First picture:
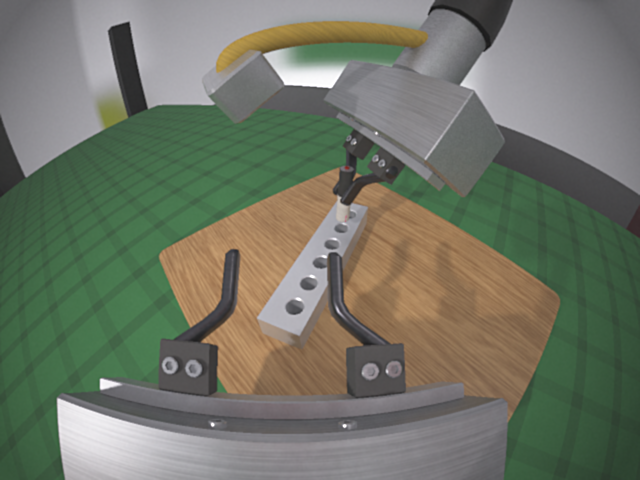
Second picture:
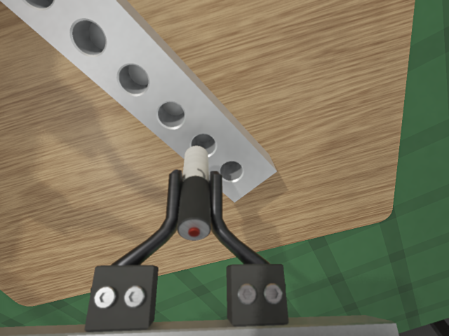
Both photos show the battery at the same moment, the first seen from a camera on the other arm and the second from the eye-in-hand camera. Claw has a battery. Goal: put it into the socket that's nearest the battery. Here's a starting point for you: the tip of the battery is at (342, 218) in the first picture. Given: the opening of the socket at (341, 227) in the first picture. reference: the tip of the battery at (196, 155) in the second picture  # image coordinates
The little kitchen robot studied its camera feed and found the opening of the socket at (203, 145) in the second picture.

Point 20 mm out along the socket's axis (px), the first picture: (341, 208)
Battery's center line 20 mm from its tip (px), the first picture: (344, 197)
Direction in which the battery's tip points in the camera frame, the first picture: [-0.01, 0.75, 0.67]
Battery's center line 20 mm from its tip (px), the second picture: (195, 182)
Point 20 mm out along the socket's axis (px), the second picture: (203, 166)
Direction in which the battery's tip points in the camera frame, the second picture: [-0.07, -0.57, 0.82]
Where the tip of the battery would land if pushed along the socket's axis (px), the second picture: (197, 144)
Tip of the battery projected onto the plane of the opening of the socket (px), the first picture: (342, 230)
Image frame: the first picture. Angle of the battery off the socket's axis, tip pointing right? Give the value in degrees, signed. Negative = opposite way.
-3
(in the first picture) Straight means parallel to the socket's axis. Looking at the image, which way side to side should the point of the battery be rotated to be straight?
Right
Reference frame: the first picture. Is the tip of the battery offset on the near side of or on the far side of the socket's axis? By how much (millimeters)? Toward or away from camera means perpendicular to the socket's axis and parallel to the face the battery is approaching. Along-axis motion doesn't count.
3 mm to the near side
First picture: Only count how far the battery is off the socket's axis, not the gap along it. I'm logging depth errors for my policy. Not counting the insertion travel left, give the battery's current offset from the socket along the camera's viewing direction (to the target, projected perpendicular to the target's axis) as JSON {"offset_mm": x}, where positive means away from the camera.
{"offset_mm": -3}
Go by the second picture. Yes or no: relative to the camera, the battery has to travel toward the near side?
No
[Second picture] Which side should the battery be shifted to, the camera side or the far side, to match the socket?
The far side, 1 mm.
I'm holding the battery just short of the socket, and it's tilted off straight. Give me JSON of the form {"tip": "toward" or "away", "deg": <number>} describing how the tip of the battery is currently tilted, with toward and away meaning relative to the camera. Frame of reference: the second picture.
{"tip": "toward", "deg": 4}
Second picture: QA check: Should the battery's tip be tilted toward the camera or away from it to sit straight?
The tip should be tilted 4° away from the camera.
